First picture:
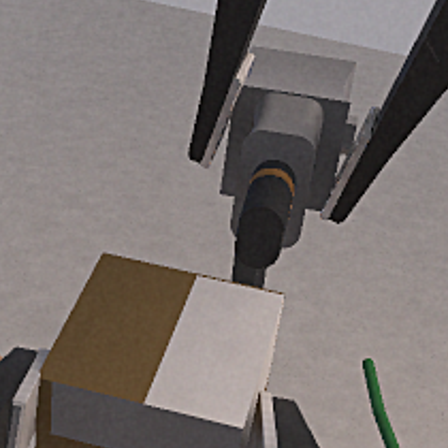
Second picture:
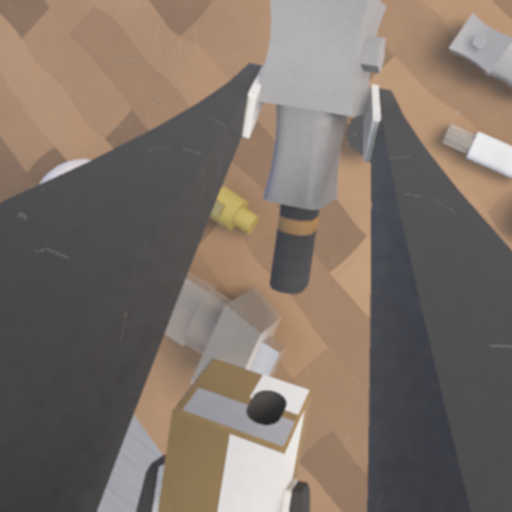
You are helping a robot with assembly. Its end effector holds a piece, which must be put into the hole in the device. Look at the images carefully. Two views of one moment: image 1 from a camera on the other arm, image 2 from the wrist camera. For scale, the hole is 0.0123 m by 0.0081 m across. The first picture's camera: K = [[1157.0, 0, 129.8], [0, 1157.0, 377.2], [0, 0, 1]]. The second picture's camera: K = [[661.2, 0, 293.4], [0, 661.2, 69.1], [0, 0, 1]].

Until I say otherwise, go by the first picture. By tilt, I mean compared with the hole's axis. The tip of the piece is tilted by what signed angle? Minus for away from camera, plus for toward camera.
+9°
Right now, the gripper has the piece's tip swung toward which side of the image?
Right
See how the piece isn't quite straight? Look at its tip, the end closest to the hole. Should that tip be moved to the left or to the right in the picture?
Left
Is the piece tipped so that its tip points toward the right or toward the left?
Its tip points toward the right.
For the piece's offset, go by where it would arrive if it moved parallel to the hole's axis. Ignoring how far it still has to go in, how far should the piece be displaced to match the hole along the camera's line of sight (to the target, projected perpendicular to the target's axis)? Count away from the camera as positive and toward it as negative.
-2 mm
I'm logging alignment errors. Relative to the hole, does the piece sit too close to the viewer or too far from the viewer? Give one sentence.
It sits too far from the viewer.
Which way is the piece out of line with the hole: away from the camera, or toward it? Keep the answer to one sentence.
It is out of line away from the camera.
